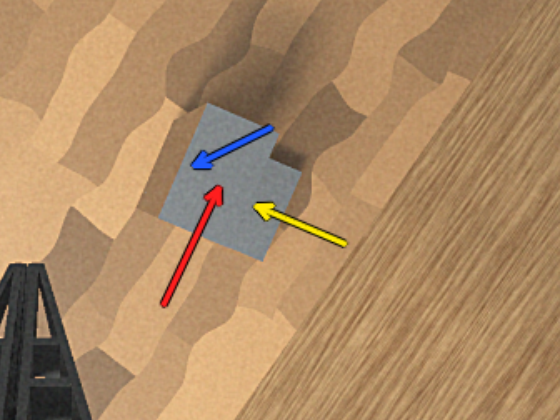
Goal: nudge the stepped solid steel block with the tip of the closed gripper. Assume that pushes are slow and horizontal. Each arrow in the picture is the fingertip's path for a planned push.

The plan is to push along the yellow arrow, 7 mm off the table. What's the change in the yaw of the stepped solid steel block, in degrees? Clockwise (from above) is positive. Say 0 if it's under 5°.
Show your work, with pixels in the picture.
The push goes from [344, 243] to [257, 206].
In the picture, it goes mostly left.
The center of mass is at [205, 180]. Projected to the push's height, it's at [193, 179].
The push's line passes through the center of mass.
Pushing left, through the center of mass, slides it with almost no turn.
Answer: 0
